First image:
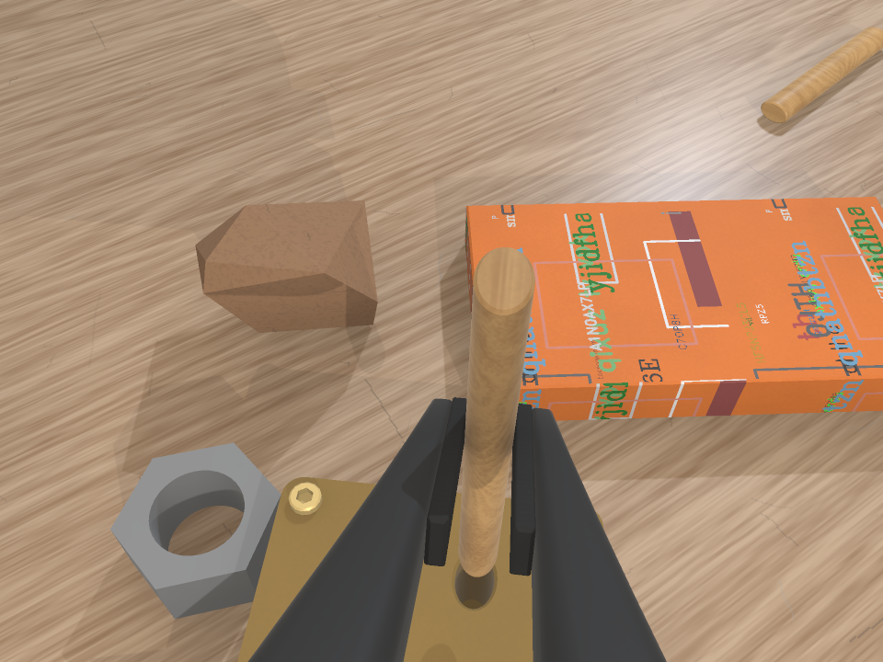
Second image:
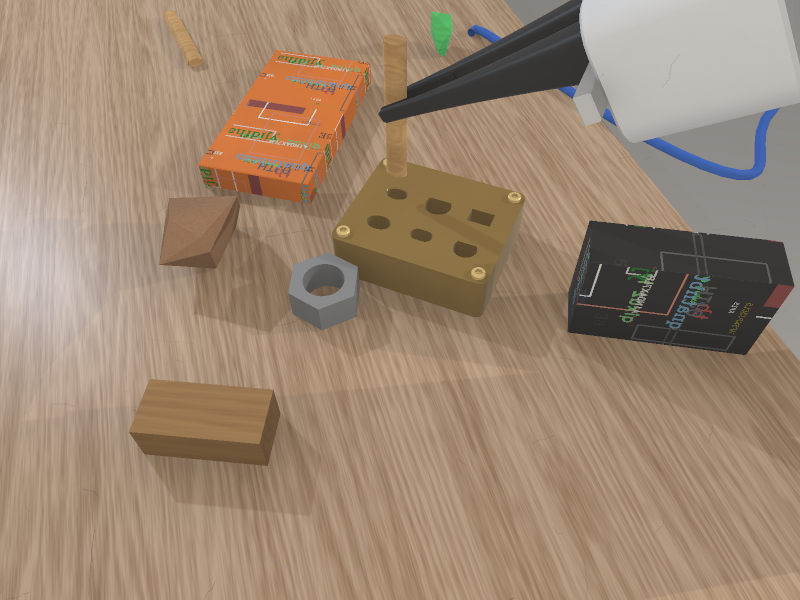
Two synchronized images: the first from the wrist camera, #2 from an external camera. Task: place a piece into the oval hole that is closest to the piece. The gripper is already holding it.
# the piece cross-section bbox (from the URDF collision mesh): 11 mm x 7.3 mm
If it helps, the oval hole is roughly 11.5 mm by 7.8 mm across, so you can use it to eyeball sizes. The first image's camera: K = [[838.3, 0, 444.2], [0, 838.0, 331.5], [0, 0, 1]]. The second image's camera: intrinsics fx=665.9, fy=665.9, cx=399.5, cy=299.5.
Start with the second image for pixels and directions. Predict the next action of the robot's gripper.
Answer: It's lined up and straight, so push it straight in.
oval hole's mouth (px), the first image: (474, 579)
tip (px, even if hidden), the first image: (478, 549)
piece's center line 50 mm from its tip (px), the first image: (493, 394)
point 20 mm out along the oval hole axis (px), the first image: (478, 534)
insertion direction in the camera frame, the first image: [-0.01, 0.63, 0.77]
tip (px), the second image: (396, 173)
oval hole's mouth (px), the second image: (396, 193)
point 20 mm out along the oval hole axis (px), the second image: (396, 163)
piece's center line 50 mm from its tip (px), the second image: (395, 87)
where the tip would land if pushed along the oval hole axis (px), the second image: (397, 193)
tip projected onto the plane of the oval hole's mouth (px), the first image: (475, 580)
